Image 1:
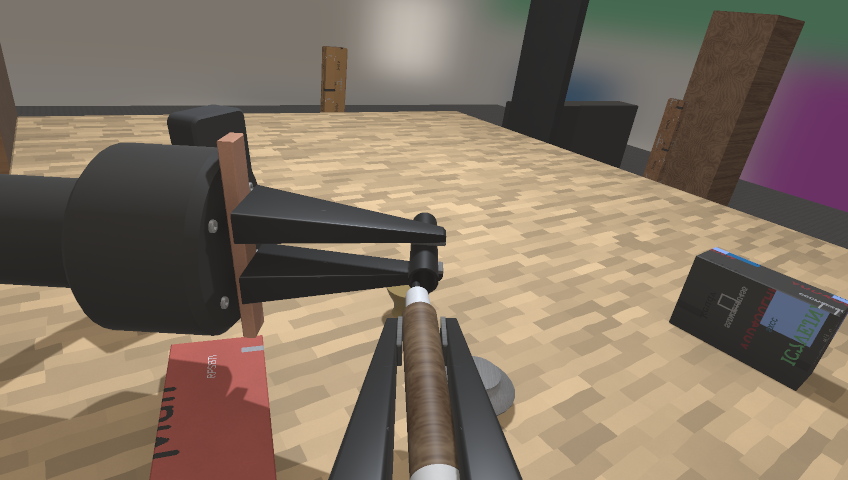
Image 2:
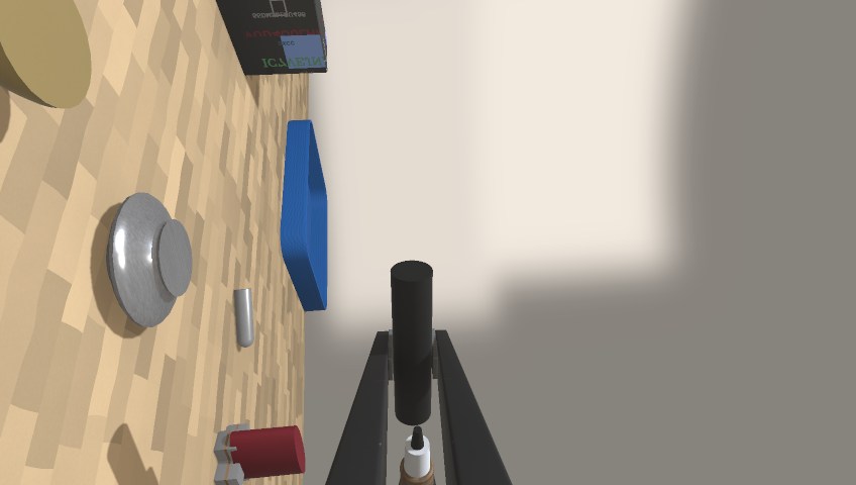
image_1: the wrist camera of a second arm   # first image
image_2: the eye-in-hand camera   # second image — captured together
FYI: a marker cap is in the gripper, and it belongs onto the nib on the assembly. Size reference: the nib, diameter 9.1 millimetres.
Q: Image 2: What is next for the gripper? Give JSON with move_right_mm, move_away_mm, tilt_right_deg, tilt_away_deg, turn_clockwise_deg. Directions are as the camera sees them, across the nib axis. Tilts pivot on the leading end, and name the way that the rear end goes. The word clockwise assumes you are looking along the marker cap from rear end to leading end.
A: {"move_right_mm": 1.6, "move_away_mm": -3.1, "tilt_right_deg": 1, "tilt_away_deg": -5, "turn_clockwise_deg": 0}
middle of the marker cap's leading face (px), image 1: [423, 281]
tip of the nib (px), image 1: [415, 284]
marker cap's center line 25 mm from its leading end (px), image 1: [424, 251]
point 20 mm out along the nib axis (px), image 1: [413, 258]
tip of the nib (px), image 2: [417, 429]
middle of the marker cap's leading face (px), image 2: [413, 412]
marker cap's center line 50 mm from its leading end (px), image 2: [411, 280]
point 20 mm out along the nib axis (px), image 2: [418, 386]
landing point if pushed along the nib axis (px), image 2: [412, 421]
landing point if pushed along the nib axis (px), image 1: [424, 287]
